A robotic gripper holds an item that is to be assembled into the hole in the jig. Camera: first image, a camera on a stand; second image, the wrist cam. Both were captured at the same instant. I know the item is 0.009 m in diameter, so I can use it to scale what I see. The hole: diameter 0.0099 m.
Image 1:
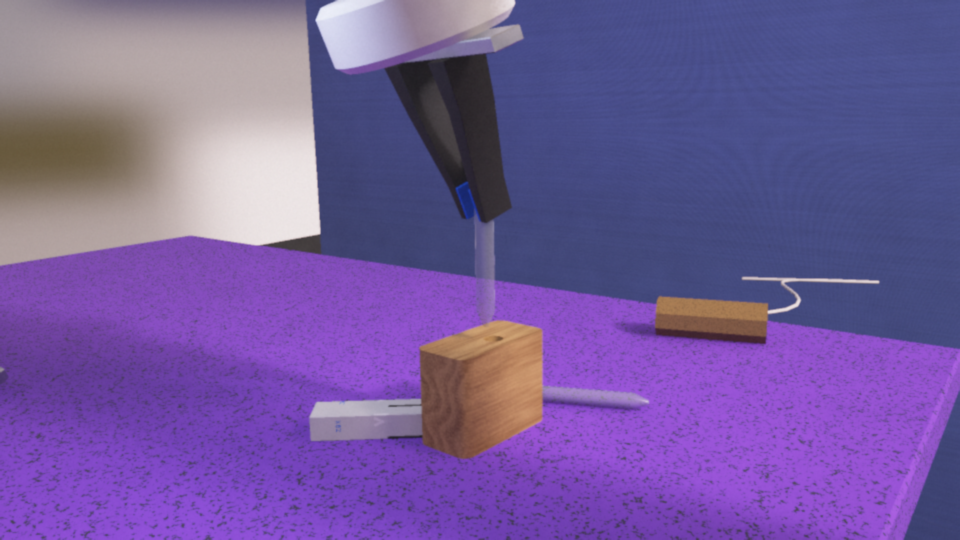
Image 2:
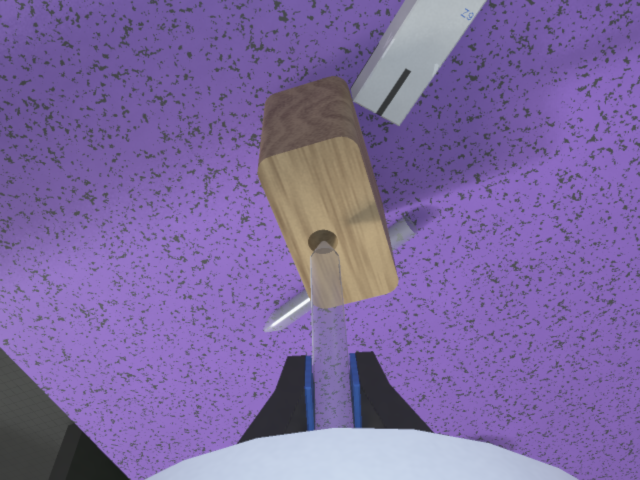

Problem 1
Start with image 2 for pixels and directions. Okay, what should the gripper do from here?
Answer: Move the item 4.2 mm farther from the camera. Then guide it straight in.

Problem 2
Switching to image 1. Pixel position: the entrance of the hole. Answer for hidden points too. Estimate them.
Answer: (493, 338)

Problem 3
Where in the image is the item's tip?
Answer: (486, 326)

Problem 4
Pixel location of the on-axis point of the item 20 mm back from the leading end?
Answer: (485, 286)

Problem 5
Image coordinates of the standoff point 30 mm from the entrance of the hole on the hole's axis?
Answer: (492, 279)

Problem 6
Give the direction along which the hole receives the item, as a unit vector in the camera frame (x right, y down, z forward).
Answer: [0.02, 0.98, 0.21]

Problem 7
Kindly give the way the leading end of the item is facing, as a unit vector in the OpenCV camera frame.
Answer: [0.02, 0.98, 0.21]

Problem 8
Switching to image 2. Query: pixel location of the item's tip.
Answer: (323, 243)

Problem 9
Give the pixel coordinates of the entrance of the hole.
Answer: (323, 242)

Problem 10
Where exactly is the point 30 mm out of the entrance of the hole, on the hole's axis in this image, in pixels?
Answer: (326, 302)

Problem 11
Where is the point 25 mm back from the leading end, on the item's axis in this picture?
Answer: (326, 296)

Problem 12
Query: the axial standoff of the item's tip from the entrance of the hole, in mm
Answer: 6.8

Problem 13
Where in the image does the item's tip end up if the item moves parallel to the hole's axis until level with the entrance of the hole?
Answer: (323, 231)

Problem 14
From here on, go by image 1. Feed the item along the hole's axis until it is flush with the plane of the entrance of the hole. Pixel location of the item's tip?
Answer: (486, 340)

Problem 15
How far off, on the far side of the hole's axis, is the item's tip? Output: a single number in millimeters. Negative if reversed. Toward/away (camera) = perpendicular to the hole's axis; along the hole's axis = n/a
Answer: -2.2
